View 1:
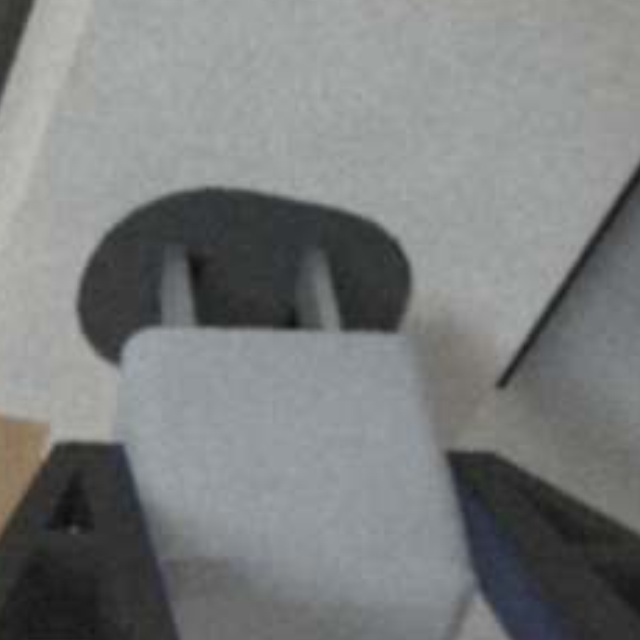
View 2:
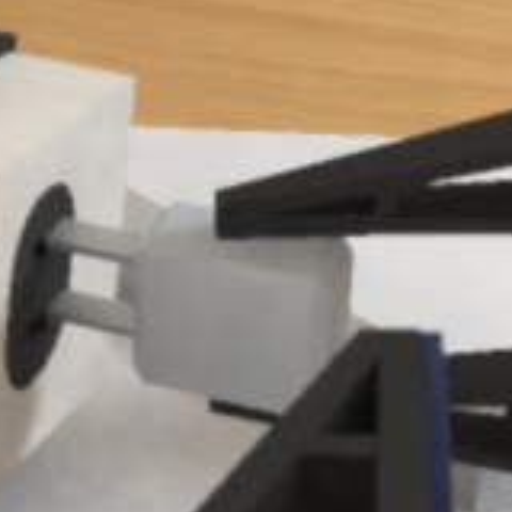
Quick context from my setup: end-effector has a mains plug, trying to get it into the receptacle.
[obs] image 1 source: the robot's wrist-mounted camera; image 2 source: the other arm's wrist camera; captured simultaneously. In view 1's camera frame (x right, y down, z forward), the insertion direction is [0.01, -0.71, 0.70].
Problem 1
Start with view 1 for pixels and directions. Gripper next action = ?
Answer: Twist the mains plug 12 degrees clockwise, as seen from its rear end. Move the mains plug 4.1 mm farther from the camera. Then push it straight in.
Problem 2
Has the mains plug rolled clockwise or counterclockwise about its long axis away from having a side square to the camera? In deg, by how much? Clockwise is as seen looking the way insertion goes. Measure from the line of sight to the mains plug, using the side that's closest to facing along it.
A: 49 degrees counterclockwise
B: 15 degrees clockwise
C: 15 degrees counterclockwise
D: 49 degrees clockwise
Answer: B
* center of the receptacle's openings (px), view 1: (243, 300)
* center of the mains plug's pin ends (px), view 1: (239, 268)
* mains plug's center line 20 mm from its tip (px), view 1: (265, 422)
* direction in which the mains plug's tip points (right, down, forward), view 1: [0.01, -0.71, 0.70]
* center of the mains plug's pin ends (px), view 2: (52, 267)
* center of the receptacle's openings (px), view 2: (41, 286)
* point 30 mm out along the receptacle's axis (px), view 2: (233, 329)
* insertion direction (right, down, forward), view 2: [-0.96, -0.21, 0.18]
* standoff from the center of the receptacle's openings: 0.1 mm
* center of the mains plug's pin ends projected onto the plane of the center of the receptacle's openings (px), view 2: (51, 267)
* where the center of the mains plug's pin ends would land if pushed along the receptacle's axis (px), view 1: (239, 267)
